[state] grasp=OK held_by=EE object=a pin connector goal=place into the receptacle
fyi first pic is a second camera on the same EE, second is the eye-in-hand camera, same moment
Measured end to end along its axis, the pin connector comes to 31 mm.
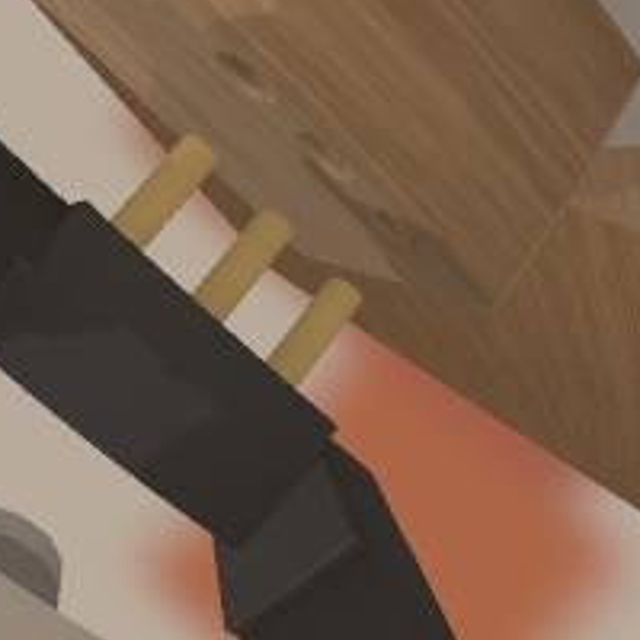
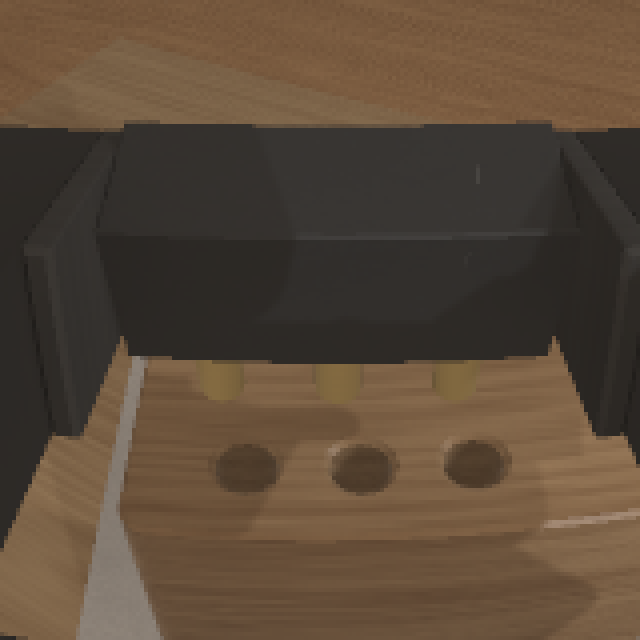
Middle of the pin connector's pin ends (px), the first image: (276, 221)
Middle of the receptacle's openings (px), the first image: (323, 156)
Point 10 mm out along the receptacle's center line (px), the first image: (263, 226)
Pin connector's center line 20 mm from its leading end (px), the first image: (163, 360)
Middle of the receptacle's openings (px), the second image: (360, 465)
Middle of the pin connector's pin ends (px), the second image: (338, 385)
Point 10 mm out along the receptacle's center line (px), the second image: (363, 409)
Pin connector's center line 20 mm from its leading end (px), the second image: (338, 266)
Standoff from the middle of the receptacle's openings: 8 mm
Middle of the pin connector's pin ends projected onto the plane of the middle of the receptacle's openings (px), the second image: (337, 428)
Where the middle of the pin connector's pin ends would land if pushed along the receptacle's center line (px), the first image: (319, 172)

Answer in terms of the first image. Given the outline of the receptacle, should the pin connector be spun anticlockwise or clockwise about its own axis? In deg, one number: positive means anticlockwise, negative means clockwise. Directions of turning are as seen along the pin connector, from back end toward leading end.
1

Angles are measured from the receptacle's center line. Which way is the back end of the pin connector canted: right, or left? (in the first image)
It's canted right.

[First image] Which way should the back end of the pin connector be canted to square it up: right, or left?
It should be canted left.

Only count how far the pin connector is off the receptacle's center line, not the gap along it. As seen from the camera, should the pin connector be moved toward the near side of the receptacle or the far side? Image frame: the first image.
near

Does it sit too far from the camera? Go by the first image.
Yes.

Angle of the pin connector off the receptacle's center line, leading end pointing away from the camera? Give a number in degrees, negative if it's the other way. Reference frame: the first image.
8

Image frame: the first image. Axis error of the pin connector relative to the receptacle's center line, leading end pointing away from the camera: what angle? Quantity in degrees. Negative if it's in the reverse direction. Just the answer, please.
8

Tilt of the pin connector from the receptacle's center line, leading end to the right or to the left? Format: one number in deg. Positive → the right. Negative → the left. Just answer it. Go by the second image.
0
